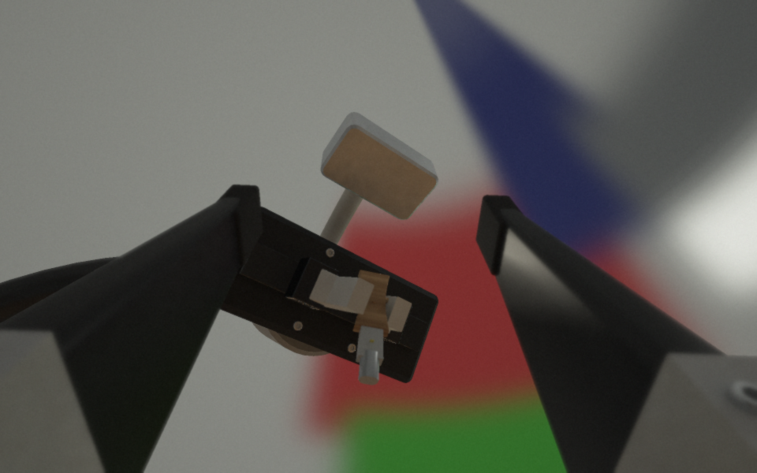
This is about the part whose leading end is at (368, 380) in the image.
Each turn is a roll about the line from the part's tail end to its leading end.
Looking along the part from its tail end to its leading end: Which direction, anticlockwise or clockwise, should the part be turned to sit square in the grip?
Anticlockwise
